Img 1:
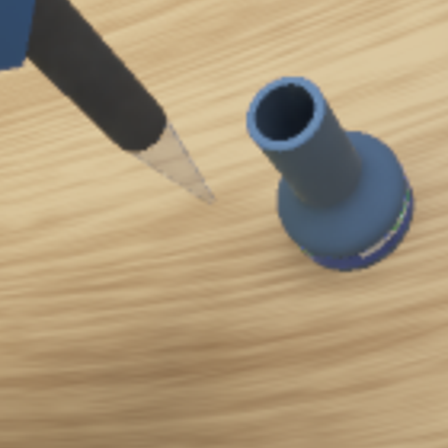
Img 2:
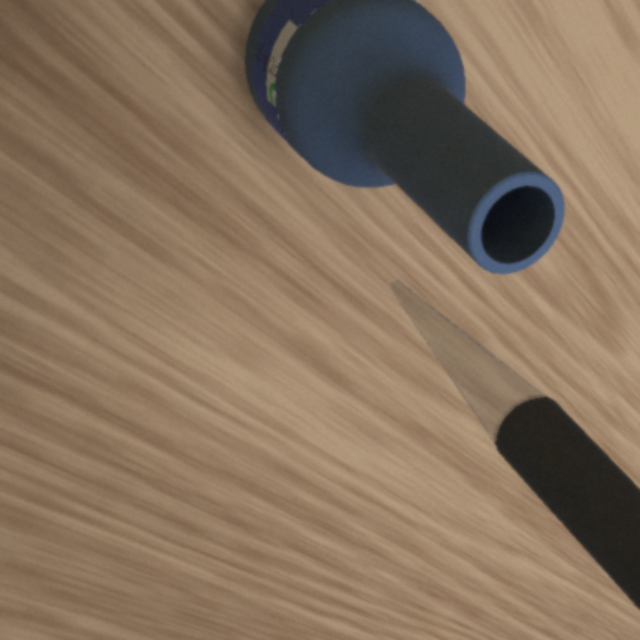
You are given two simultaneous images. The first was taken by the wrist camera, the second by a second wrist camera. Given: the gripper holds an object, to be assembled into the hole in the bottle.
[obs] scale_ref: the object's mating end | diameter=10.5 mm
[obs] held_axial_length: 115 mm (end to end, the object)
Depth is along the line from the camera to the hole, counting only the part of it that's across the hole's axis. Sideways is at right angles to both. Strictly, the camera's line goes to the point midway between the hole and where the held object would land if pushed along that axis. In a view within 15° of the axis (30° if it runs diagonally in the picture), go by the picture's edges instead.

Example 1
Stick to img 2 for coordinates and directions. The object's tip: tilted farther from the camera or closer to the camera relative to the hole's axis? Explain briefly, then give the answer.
Tip at (396, 286)
50 mm back along its center line: (576, 479)
If it were straight, that would be at (572, 474)
The difference has a component of 6.4 px farther from the camera
At about 4.15 px/mm, that's 6.4 / 4.15 = 1.5 mm
Its rear end leans asin(1.5 / 50) = 2° that way, so its tip points closer to the camera
So: Closer

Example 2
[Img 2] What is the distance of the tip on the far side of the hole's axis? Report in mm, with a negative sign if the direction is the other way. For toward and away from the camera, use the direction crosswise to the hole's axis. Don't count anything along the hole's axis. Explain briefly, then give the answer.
Img 2: tip at (396, 286), hole at (518, 225)
Img 1: tip at (211, 200), hole at (284, 112)
Let g be the gap along the axis, d the offset away from img 2's camera, and s the offset downward in img 2
s ≈ 21.8 mm
In img 2 it looks -8.0 mm out along the axis: 0.7 g + 0.71 d - 0.05 s = -8.0
In img 1 it looks -24.5 mm across the axis (right is positive): 0.93 d - 0.37 s = -24.5
Solving: g = 8.1 mm, d = -17.7 mm
So: -17.7

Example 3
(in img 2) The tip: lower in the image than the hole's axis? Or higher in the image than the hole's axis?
Lower

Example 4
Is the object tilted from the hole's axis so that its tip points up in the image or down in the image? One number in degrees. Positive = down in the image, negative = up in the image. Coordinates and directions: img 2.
0
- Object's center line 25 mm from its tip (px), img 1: (166, 154)
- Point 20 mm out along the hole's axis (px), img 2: (582, 283)
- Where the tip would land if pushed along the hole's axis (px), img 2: (371, 259)
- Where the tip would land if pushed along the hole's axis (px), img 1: (224, 213)

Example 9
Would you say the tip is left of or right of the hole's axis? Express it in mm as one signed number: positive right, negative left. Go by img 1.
-26.0

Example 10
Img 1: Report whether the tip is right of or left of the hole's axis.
Left
